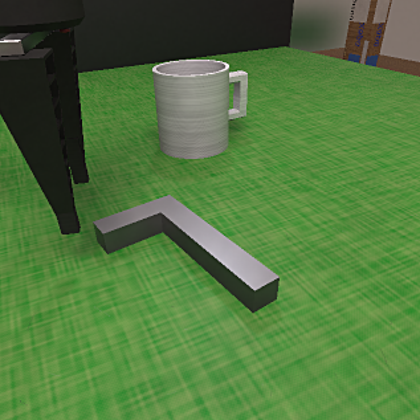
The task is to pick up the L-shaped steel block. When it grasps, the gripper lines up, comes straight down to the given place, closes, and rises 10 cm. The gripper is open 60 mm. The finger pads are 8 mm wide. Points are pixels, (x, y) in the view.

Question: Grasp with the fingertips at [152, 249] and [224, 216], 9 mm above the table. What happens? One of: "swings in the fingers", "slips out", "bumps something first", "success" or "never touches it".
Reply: success
